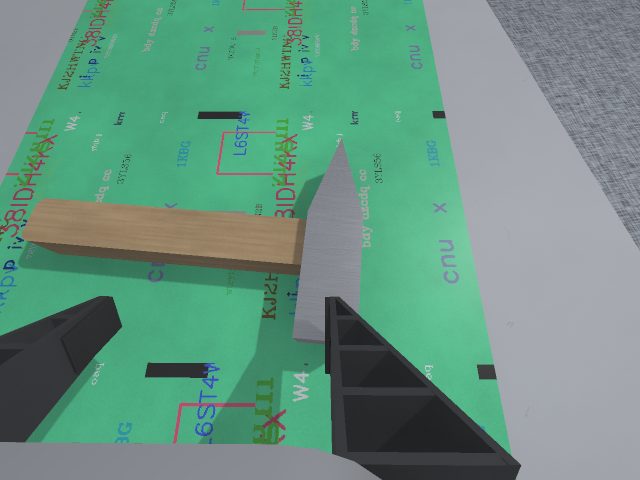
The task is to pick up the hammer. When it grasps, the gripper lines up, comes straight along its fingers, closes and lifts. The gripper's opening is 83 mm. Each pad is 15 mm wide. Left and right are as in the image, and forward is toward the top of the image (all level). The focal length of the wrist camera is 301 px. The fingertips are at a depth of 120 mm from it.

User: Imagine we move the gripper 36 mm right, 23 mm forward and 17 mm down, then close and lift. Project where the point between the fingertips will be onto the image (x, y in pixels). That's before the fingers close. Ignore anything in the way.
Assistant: (312, 268)

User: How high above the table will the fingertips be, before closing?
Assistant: 22 mm

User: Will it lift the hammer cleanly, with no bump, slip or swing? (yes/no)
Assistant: yes

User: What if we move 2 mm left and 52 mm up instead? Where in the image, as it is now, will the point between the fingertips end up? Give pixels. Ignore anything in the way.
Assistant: (144, 278)

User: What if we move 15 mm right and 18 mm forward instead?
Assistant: (262, 268)
